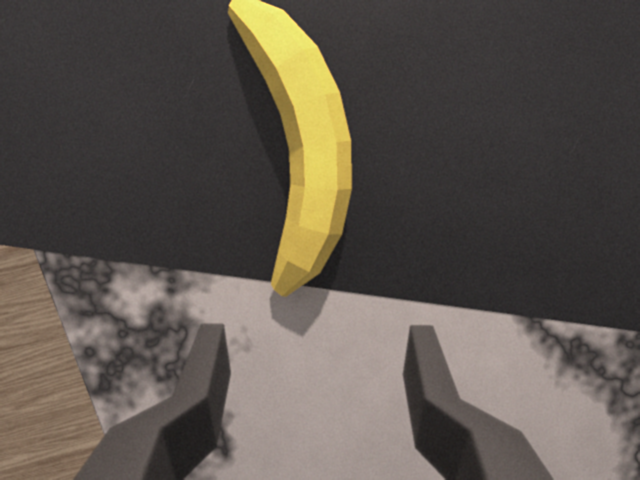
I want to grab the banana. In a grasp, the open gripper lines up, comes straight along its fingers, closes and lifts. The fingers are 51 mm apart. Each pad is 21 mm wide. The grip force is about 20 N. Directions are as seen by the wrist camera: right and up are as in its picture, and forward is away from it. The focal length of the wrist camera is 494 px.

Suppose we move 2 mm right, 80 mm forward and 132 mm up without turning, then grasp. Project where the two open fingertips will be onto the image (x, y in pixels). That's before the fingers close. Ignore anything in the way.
(264, 16) and (378, 16)

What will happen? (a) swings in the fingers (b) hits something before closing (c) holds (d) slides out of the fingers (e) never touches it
e
